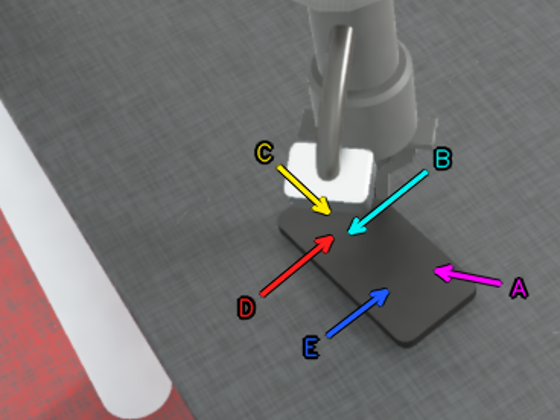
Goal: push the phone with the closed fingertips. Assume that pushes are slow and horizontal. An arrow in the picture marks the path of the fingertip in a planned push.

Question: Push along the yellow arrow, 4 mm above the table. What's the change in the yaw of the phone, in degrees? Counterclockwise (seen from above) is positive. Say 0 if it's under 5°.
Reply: 0
